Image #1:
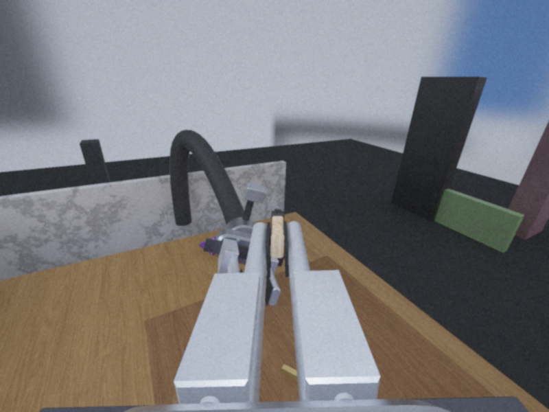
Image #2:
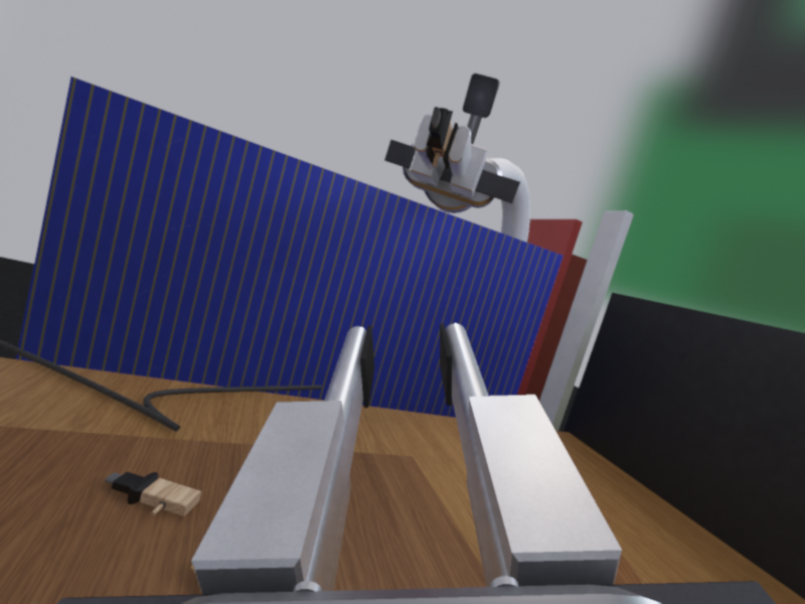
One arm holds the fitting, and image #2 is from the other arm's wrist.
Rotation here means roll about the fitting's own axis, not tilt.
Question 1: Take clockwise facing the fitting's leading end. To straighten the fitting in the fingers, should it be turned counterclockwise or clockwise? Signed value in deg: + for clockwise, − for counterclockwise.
4.0
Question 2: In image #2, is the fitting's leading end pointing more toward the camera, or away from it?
toward
